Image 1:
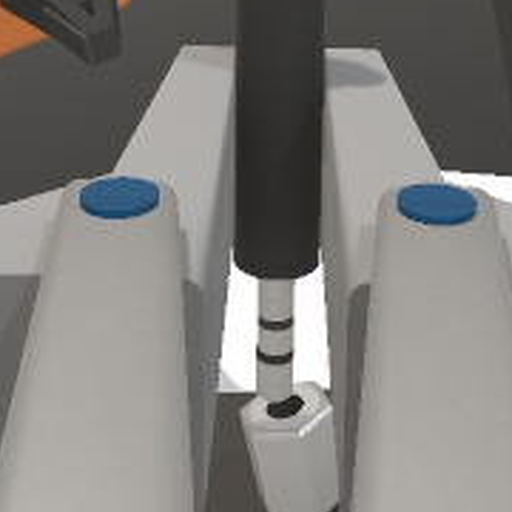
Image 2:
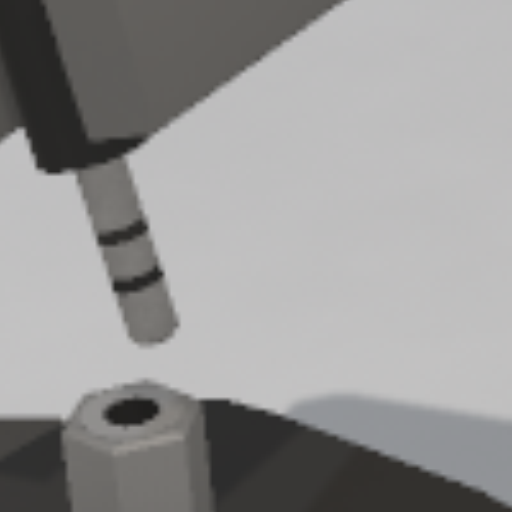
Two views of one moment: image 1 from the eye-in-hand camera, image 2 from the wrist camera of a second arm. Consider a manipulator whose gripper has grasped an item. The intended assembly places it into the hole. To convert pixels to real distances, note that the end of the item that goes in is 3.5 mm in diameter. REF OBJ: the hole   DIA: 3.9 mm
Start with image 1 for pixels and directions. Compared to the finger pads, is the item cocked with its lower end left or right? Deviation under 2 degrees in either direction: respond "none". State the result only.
none
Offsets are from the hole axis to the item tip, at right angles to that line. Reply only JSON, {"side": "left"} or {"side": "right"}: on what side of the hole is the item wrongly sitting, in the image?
{"side": "left"}
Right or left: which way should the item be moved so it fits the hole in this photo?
right
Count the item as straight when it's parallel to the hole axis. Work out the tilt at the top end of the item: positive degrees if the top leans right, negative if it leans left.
+13°
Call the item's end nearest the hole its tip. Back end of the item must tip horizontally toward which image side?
Left
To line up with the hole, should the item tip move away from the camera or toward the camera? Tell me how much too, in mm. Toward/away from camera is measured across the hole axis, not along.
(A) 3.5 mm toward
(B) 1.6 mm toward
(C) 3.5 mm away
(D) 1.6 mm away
C
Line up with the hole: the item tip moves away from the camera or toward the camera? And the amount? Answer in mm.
away, 3.5 mm
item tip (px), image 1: (274, 394)
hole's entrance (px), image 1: (285, 406)
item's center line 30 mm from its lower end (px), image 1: (279, 94)
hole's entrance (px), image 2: (131, 412)
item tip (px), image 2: (156, 337)
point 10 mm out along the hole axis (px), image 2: (116, 280)
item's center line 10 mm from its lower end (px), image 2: (112, 203)
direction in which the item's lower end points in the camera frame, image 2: [0.27, 0.91, 0.32]
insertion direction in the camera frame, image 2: [0.07, 0.90, 0.43]
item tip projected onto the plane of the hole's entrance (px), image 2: (162, 387)
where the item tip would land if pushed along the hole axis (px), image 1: (282, 430)
